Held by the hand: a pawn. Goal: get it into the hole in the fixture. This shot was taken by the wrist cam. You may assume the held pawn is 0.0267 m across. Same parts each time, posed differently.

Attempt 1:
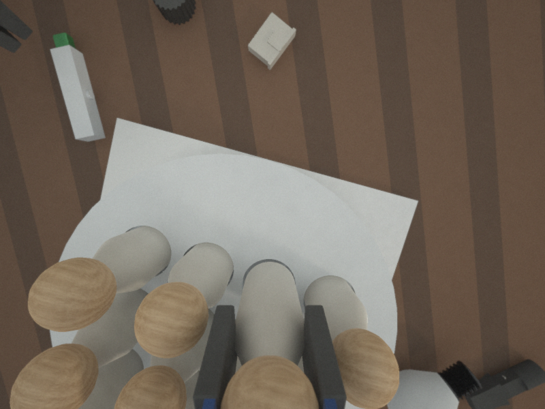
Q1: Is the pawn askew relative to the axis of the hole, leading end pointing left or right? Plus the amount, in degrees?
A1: 0°
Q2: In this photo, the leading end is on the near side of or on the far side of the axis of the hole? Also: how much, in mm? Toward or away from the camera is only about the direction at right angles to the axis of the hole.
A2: near side, 0.6 mm
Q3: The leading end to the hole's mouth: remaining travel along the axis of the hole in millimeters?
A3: 2.5 mm

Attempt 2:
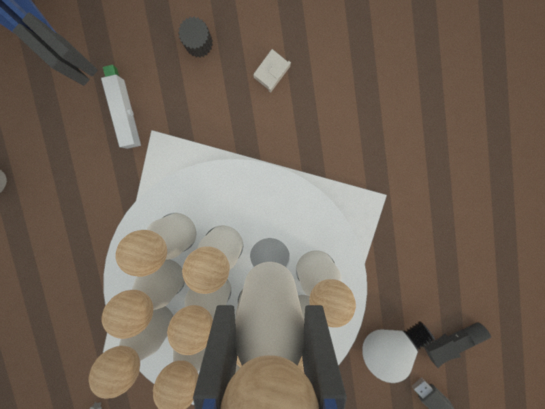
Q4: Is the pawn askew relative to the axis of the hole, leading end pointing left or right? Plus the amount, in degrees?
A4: 0°
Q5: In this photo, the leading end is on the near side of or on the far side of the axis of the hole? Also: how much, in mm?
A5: 0.0 mm
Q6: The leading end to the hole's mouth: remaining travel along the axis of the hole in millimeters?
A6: 47.0 mm

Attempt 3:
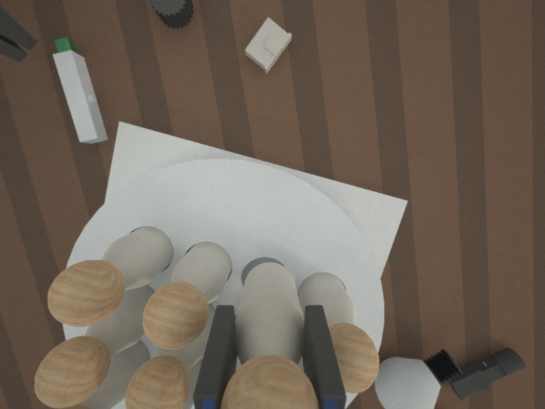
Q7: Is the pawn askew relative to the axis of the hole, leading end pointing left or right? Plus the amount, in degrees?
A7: 0°
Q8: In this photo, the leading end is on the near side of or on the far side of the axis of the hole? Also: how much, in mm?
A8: near side, 2.7 mm
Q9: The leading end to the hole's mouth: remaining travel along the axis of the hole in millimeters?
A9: 12.2 mm

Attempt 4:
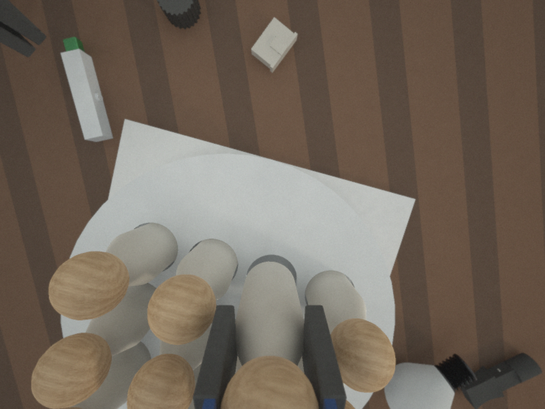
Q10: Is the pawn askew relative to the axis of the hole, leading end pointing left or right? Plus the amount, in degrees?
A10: 0°
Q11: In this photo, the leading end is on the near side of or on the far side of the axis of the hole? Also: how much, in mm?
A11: near side, 0.1 mm
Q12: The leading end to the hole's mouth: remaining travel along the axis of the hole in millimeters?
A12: 8.2 mm

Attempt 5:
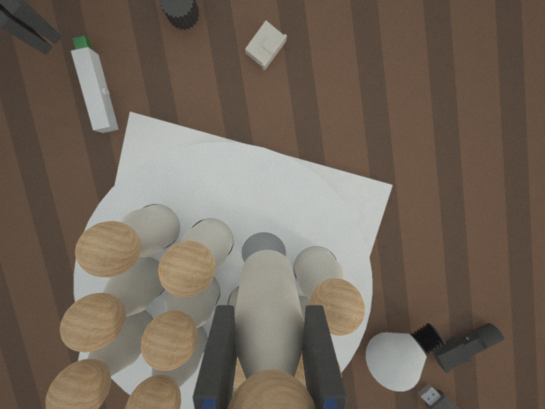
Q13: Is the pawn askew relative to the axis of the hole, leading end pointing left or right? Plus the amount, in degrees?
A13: 0°
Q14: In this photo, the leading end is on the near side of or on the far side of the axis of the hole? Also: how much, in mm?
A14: far side, 1.0 mm
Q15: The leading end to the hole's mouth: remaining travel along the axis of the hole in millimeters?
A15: 27.5 mm

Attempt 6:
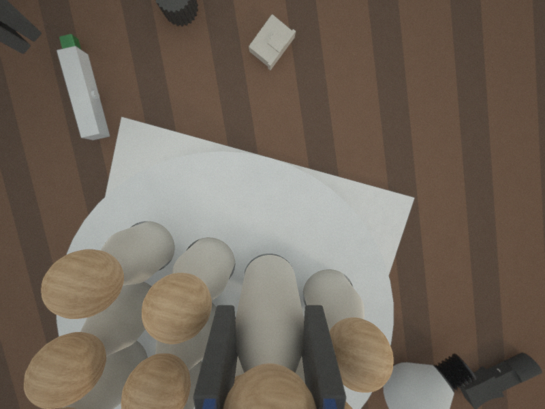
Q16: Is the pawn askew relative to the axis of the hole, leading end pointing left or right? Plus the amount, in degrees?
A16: 0°
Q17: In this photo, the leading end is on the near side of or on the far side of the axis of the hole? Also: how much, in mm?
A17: near side, 3.1 mm
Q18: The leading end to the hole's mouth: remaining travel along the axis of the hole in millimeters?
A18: 7.1 mm

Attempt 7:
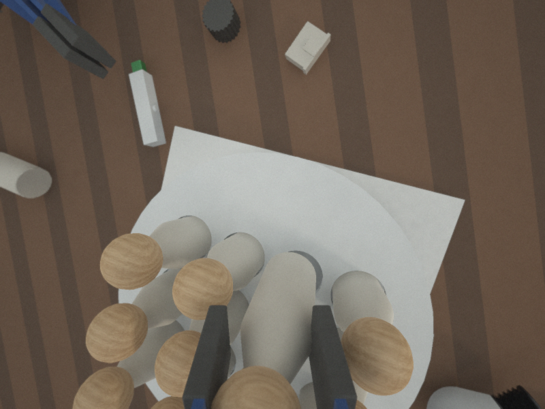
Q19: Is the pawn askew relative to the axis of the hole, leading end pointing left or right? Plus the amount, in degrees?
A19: left, 4°
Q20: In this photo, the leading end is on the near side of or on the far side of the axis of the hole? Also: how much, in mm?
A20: near side, 3.3 mm
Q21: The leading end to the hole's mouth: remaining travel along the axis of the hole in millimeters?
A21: 11.7 mm

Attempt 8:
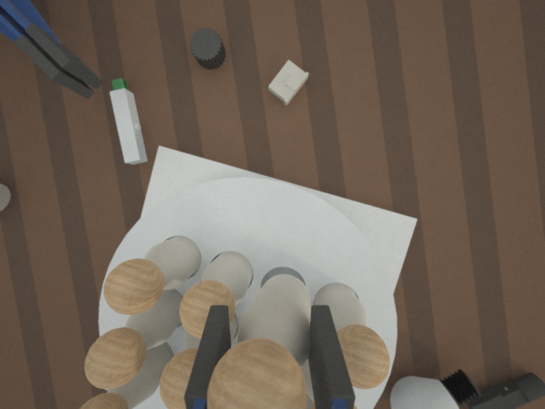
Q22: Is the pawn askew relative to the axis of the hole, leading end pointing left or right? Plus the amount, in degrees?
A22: right, 6°
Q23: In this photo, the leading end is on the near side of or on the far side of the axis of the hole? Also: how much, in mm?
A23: near side, 4.3 mm
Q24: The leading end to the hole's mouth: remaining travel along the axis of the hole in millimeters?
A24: 24.7 mm
